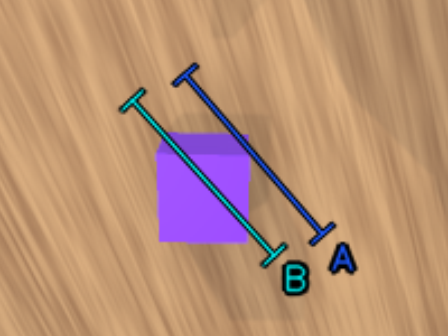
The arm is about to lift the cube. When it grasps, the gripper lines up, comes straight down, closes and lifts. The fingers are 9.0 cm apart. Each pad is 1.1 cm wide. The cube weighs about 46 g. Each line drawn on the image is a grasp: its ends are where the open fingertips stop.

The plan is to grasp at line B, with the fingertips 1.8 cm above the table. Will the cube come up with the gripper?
Yes
